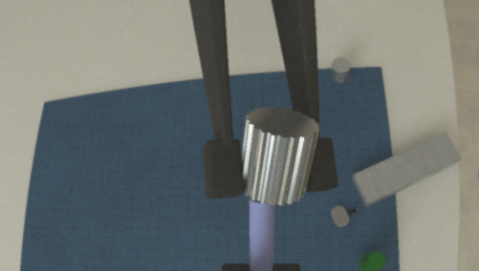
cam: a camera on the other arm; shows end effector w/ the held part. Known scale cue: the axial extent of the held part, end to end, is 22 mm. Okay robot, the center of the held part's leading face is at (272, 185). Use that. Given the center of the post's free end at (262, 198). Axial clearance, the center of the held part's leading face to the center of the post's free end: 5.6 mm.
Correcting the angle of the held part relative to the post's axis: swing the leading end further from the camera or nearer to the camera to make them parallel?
nearer

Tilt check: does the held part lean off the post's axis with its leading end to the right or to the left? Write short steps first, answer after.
Leading end at (272, 185)
20 mm back along its center line: (281, 127)
If it were straight, that would be at (273, 122)
The difference has a component of 8.5 px to the right
At about 3.43 px/mm, that's 8.5 / 3.43 = 2.5 mm
Its tail end leans asin(2.5 / 20) = 7° that way, so its leading end points to the left
Answer: left

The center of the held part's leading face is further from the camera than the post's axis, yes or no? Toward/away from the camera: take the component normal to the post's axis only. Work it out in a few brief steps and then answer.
Leading end at (272, 185), post at (262, 198)
Gap along the axis ≈ 5.6 mm
Pushed straight on, it lands at (271, 202)
Its miss has a component of 3.3 px nearer to the camera
Scale that way ≈ 1.13 px/mm
Offset = 3.3 / 1.13 = 2.9 mm
Answer: no
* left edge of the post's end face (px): (249, 198)
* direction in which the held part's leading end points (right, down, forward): [-0.11, 0.82, 0.56]
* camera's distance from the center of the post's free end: 12.8 cm
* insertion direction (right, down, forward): [0.00, 0.94, 0.34]
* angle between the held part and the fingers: 43°
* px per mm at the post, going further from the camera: 1.1
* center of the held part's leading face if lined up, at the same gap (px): (262, 182)
